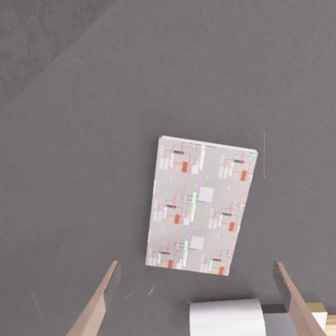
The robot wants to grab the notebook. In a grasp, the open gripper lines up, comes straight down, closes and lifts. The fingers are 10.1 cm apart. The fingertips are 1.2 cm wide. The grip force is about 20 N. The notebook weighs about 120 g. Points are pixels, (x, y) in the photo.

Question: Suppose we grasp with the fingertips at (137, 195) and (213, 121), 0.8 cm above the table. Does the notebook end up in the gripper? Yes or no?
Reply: No
